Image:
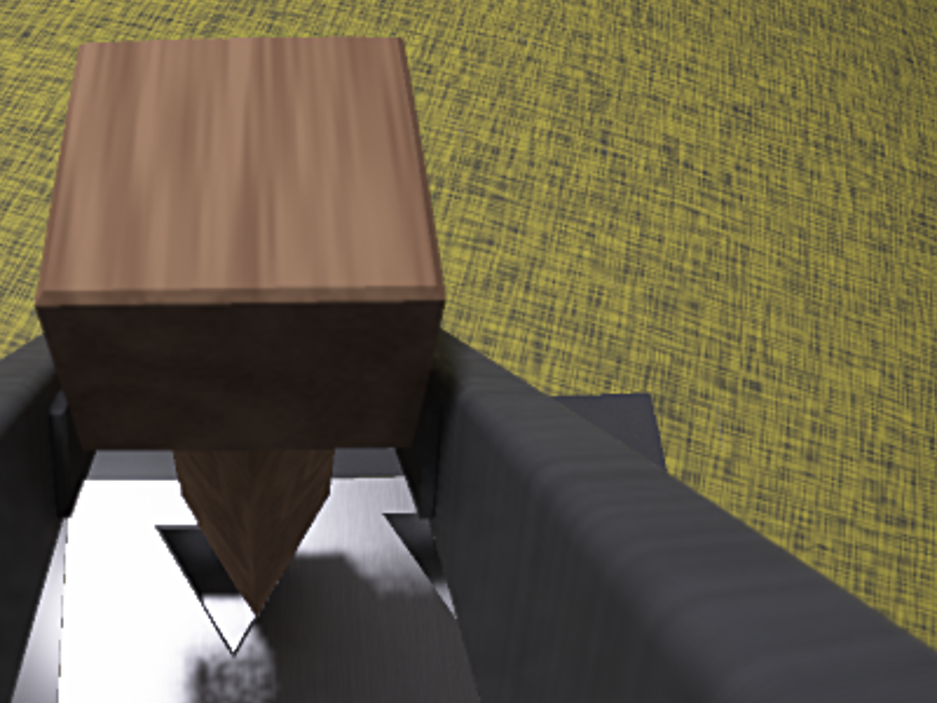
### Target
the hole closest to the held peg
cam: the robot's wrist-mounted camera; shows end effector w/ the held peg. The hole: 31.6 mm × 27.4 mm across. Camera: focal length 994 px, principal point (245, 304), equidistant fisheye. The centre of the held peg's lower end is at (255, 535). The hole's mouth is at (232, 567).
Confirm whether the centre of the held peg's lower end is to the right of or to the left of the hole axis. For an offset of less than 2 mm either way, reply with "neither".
right
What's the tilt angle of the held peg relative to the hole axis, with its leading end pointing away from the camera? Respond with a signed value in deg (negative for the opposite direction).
-3
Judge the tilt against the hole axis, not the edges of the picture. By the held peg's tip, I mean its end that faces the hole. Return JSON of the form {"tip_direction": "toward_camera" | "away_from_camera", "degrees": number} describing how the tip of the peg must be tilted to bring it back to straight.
{"tip_direction": "away_from_camera", "degrees": 3}
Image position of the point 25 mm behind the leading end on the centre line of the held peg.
(253, 479)
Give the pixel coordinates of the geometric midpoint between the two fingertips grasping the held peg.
(245, 368)
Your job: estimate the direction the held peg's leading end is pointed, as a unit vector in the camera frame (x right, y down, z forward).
[0.02, 0.59, 0.81]
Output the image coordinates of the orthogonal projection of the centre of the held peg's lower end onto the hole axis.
(231, 537)
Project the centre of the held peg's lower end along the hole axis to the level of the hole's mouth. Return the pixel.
(254, 566)
